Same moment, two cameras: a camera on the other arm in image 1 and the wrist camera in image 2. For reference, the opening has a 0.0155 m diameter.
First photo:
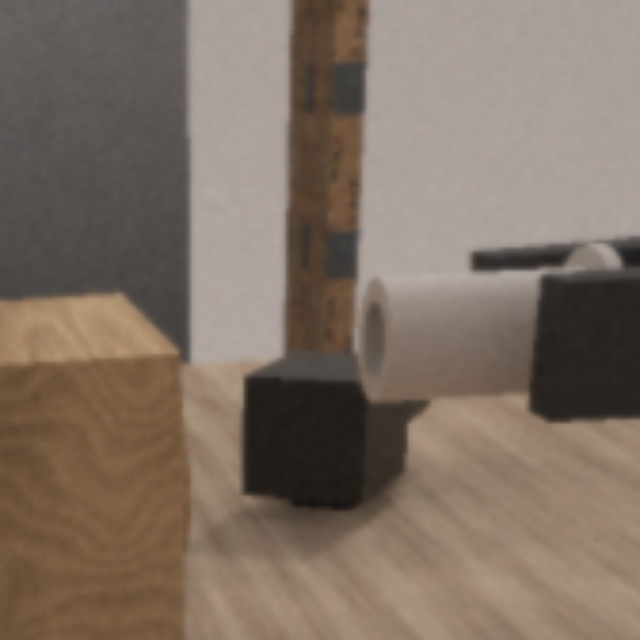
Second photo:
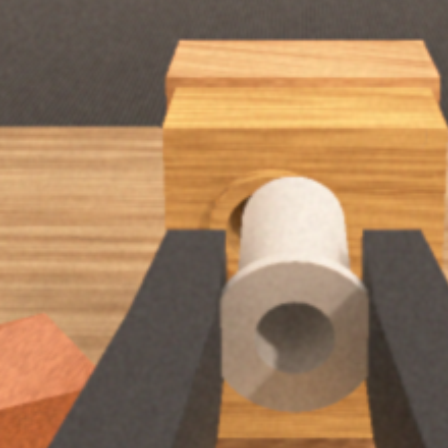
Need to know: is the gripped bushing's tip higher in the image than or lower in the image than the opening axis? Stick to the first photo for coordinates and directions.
higher
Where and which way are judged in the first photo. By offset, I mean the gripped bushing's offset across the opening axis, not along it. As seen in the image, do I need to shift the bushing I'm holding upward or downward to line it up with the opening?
downward
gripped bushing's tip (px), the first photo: [373, 340]
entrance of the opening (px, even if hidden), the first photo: [176, 476]
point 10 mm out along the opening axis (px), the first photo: [253, 471]
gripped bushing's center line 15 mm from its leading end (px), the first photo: [488, 334]
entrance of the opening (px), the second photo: [270, 232]
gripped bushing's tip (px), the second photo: [293, 224]
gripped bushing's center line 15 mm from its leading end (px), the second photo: [293, 276]
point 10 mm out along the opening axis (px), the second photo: [270, 260]
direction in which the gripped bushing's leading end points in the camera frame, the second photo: [0.00, -0.25, 0.97]
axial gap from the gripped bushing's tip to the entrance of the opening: 26.2 mm
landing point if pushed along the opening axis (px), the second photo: [292, 154]
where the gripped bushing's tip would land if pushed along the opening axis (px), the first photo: [170, 354]
